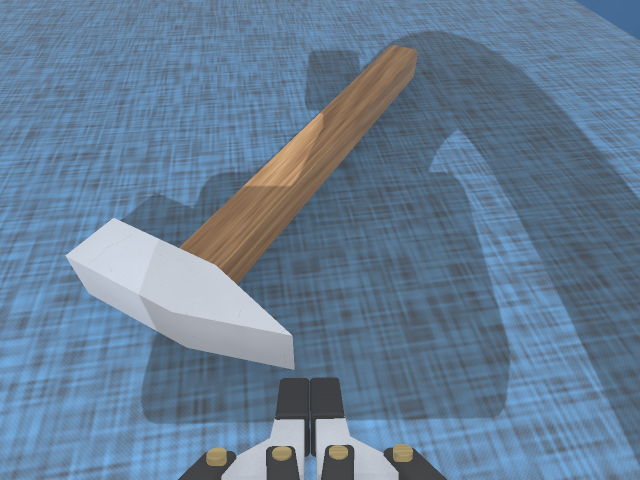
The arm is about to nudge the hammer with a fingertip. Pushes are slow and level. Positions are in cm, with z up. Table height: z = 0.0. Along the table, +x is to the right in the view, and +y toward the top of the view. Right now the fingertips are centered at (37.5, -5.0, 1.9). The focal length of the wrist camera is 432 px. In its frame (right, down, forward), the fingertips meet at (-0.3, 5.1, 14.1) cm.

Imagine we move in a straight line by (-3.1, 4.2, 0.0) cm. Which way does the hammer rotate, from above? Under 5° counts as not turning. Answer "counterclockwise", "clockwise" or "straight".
counterclockwise

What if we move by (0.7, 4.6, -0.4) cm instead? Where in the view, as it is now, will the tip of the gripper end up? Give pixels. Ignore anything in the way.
(329, 288)
